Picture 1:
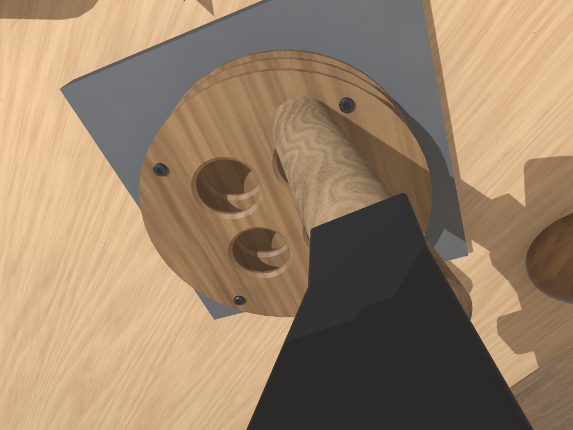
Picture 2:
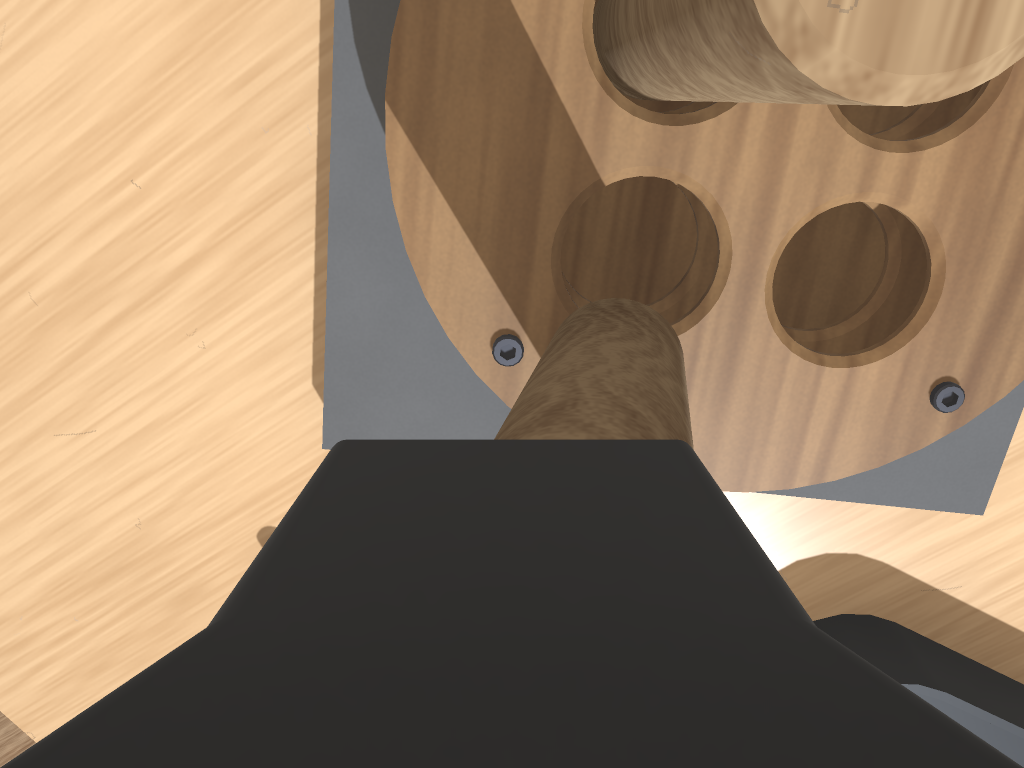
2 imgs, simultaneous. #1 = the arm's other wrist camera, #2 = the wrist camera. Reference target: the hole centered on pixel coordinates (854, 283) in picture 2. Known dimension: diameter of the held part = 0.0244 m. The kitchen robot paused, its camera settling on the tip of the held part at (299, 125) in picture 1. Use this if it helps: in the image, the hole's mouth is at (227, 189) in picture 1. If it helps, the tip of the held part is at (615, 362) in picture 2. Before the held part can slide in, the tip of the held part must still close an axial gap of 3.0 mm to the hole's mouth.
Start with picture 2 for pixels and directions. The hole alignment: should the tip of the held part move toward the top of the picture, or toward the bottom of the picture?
Up
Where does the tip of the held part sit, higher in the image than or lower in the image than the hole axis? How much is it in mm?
13.9 mm lower
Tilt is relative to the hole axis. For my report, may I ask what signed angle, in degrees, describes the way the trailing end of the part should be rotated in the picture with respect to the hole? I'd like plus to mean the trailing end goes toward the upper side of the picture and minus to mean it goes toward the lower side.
-3°
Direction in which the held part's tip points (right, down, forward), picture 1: [-0.17, -0.53, 0.83]
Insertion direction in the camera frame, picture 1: [0.02, -0.56, 0.83]
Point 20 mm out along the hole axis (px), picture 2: (908, 313)
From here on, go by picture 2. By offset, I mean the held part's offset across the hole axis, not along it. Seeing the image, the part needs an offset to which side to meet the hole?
The right
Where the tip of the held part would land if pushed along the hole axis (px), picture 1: (299, 122)
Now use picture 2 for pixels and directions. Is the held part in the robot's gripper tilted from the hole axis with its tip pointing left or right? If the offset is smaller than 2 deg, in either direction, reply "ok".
Right
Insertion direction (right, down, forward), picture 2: [0.00, -0.35, 0.94]
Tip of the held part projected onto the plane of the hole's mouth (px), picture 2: (613, 356)
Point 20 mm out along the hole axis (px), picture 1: (220, 214)
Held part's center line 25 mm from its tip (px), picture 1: (313, 150)
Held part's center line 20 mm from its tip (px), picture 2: (608, 395)
